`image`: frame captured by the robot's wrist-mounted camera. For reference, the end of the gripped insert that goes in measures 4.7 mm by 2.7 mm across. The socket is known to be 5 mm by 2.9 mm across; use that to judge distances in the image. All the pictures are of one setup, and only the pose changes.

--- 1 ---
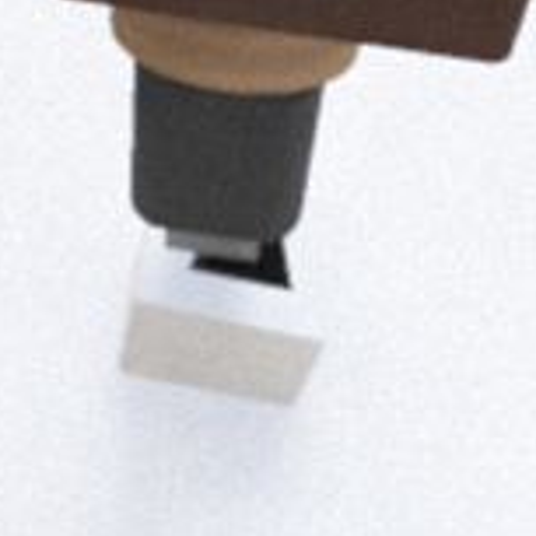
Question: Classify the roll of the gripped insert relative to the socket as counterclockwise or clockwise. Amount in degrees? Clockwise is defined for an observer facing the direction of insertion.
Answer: 1° counterclockwise
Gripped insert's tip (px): (213, 232)
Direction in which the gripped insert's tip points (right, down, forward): [0.00, 0.37, 0.93]

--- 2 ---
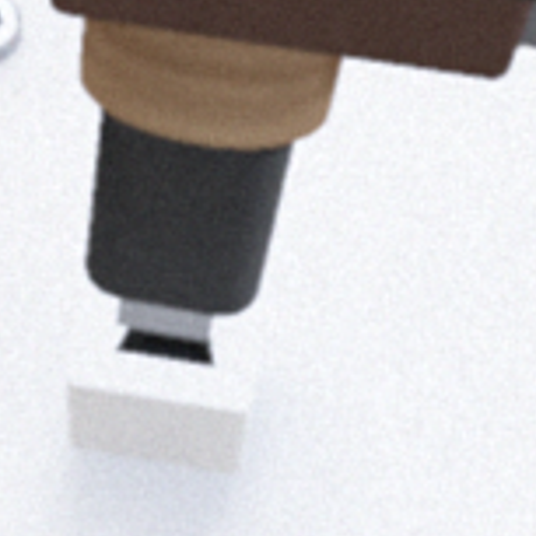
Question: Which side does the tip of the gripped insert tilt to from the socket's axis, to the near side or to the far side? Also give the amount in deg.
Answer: 6° to the near side
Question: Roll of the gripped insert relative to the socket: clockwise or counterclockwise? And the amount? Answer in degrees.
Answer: 0°
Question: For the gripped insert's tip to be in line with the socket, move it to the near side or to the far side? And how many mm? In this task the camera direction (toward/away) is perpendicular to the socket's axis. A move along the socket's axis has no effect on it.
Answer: 3.8 mm to the far side
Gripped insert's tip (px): (166, 312)
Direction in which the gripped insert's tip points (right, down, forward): [-0.06, 0.46, 0.89]

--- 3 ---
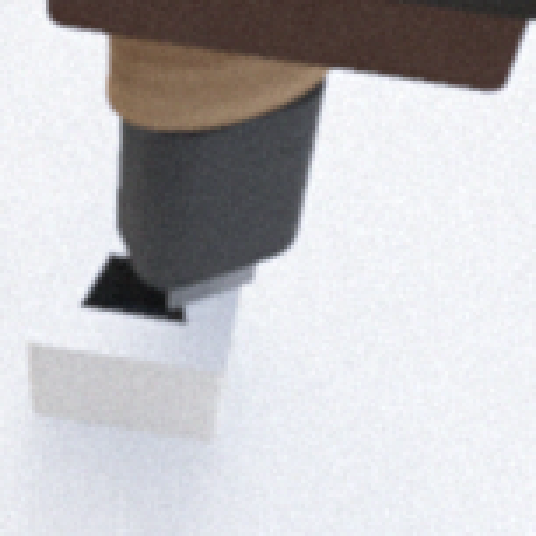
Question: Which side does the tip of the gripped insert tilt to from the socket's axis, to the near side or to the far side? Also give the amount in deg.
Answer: 3° to the near side
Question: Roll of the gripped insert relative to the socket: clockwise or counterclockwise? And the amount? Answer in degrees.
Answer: 32° counterclockwise
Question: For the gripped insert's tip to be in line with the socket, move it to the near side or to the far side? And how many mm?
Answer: 0.7 mm to the near side
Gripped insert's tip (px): (201, 276)
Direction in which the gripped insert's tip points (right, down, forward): [-0.01, 0.42, 0.91]

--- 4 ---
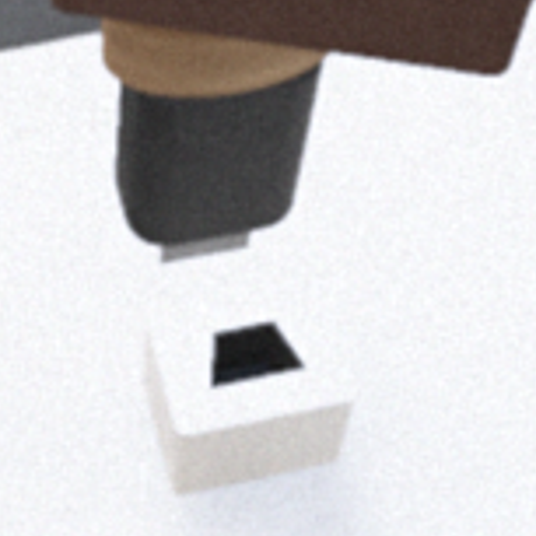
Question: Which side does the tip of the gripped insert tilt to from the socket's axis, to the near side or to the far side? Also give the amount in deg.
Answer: 0°
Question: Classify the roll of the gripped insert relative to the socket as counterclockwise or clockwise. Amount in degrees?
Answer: 1° clockwise
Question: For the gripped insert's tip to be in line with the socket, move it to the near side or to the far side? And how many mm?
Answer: 1.0 mm to the near side
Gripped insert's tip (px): (197, 235)
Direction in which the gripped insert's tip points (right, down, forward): [-0.02, 0.37, 0.93]

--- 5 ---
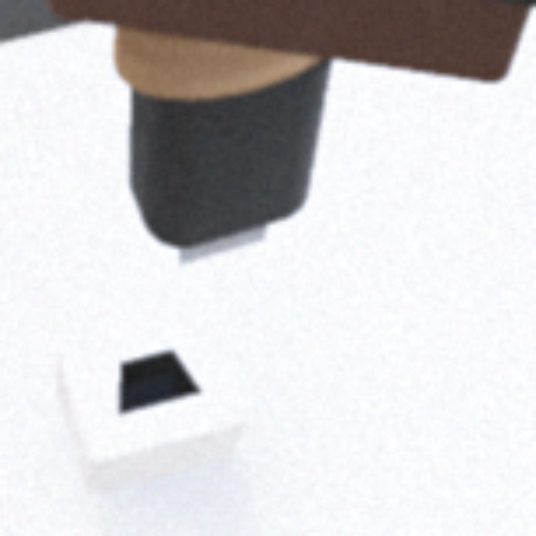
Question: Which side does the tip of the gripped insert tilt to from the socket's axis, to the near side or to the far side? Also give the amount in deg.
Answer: 8° to the near side
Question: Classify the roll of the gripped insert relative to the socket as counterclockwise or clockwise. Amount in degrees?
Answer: 2° counterclockwise
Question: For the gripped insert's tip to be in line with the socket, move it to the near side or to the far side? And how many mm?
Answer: 1.0 mm to the near side
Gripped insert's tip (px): (213, 232)
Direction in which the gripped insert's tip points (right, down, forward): [0.00, 0.37, 0.93]

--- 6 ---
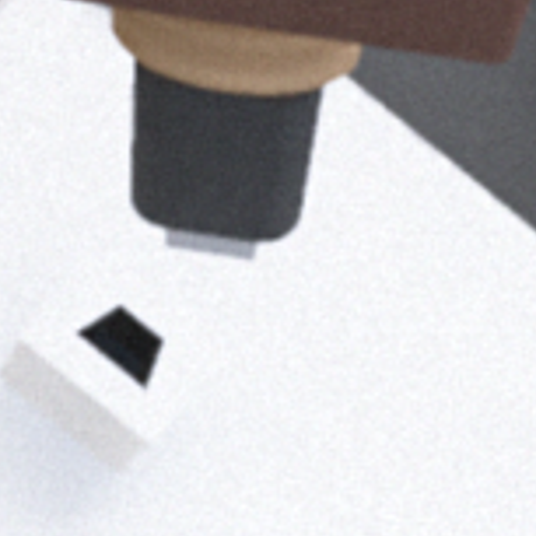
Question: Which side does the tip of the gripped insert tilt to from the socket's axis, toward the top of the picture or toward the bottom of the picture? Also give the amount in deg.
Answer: 10° down
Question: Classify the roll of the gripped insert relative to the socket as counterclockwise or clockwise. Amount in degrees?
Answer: 26° counterclockwise
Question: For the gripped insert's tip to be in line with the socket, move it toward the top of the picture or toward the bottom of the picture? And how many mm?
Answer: 0.1 mm up
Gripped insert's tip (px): (213, 232)
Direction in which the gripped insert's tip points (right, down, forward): [0.00, 0.37, 0.93]

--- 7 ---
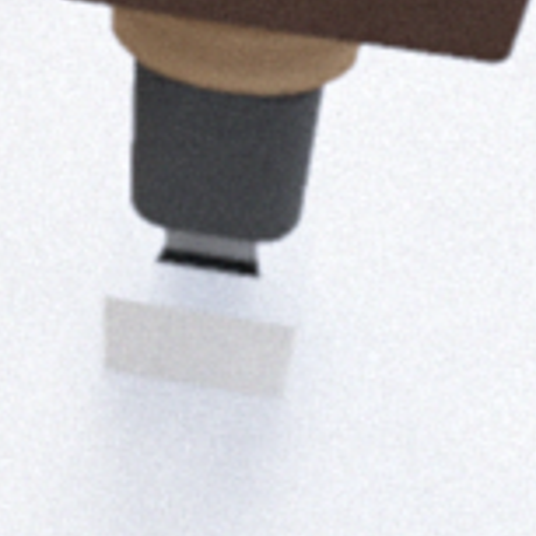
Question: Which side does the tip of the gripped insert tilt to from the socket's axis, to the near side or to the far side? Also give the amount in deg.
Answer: 0°
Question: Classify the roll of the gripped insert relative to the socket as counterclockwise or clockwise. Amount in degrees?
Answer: 0°
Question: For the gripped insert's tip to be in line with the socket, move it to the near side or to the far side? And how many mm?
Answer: 0.0 mm
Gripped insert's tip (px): (213, 232)
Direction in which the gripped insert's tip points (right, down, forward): [0.00, 0.37, 0.93]

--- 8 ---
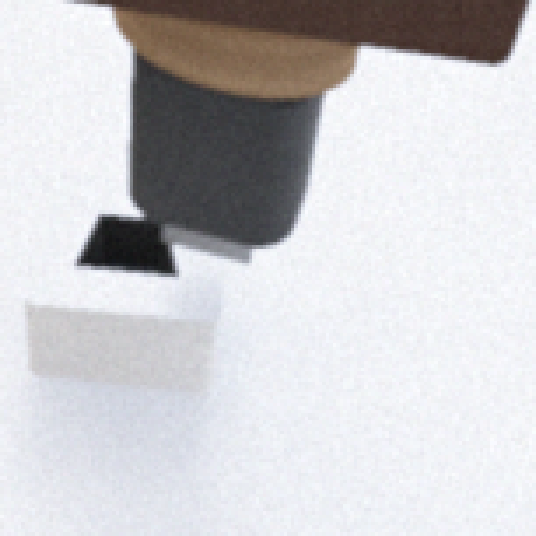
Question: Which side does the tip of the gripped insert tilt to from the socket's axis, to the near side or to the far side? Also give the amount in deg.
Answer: 0°
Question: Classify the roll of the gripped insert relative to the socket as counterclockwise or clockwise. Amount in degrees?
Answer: 11° clockwise
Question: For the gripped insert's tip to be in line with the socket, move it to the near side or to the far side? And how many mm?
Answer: 0.5 mm to the far side
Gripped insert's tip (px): (213, 232)
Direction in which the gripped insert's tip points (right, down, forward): [0.00, 0.37, 0.93]
